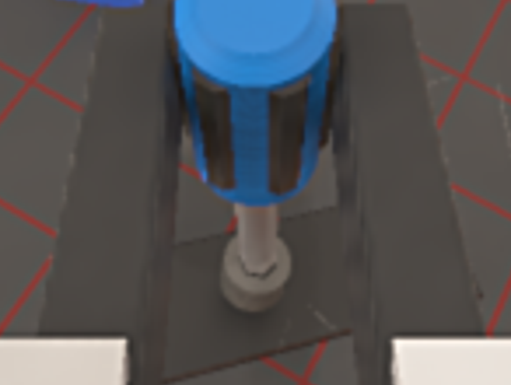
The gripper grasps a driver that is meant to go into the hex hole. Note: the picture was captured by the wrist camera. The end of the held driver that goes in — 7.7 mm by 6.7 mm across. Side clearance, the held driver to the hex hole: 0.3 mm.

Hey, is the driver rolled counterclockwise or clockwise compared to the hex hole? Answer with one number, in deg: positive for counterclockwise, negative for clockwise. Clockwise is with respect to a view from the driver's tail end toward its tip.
0
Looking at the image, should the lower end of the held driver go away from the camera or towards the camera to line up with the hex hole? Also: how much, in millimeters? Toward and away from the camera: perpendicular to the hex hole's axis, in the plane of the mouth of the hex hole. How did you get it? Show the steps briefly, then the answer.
Tip at [258, 258], hex hole at [257, 260]
Gap along the axis ≈ 0.8 mm
Pushed straight in, it lands at [257, 260]
Its miss has a component of 0.6 px away from the camera
Scale that way ≈ 4.38 px/mm
Offset = 0.6 / 4.38 = 0.1 mm
=> 0.1 mm towards
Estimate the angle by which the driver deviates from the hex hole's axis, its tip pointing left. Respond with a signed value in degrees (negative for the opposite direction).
-5
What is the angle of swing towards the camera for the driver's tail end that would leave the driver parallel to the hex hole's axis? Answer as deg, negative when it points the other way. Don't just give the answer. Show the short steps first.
If it were straight, the driver would be seen about 25° from end-on
It's seen about 15° from end-on
Its tail end leans 25 - 15 = 10° towards the camera, so its tip points away from the camera
=> -10
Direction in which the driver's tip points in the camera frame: [0.05, 0.48, 0.88]
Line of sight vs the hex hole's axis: 25°
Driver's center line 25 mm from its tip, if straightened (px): [273, 205]
